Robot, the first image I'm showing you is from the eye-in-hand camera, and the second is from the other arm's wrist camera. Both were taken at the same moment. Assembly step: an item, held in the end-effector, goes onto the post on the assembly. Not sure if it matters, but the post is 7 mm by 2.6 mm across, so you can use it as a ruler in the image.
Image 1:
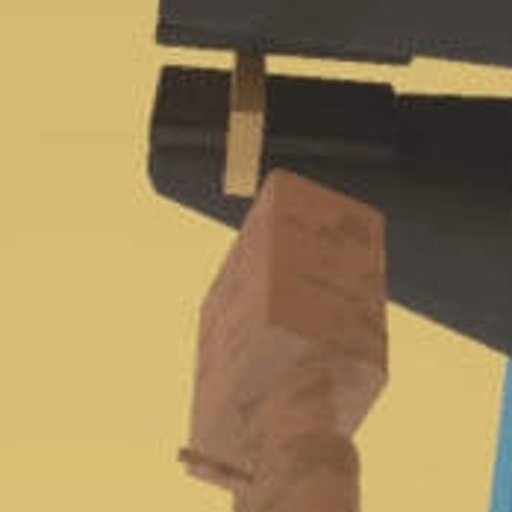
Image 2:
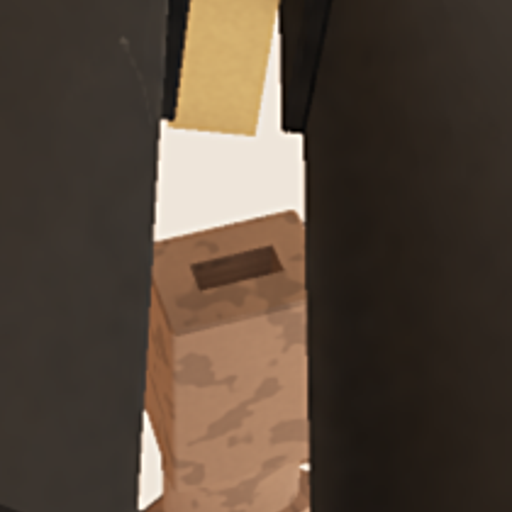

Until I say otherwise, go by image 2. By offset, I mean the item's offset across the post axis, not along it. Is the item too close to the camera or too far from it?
Too close
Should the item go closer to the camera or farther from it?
Farther
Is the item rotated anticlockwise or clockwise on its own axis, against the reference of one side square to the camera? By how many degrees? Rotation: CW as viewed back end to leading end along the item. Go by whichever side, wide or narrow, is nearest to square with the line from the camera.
20.3 degrees clockwise
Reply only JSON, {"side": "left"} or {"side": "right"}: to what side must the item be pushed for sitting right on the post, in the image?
{"side": "left"}
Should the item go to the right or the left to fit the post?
It should go to the left.
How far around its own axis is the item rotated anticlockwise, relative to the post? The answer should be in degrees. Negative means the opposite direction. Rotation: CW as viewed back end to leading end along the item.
-19.5
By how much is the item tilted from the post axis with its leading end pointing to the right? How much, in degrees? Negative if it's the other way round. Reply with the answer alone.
-5.6
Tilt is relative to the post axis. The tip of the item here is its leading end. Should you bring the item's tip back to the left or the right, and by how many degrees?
The right, 5.6°
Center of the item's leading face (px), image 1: (289, 262)
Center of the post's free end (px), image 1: (243, 154)
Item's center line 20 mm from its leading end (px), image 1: (285, 411)
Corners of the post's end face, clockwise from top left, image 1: (232, 111), (264, 114), (254, 196), (224, 193)
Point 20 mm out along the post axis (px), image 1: (237, 262)
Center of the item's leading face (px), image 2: (236, 267)
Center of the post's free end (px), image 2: (211, 120)
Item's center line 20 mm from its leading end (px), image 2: (233, 415)
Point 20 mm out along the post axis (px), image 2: (187, 284)
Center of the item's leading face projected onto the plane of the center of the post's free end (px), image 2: (254, 164)
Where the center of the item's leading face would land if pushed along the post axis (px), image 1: (290, 198)
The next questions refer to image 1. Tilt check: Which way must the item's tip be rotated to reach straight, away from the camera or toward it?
The tip must be rotated 5.6° away from the camera.
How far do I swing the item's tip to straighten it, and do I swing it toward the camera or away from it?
5.6°, away from the camera
